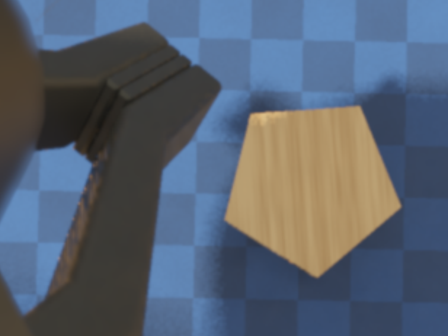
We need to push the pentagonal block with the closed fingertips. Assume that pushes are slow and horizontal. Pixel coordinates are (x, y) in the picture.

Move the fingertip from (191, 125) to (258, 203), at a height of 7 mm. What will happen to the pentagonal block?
It slides, and turns counterclockwise by about 20° (seen from above).
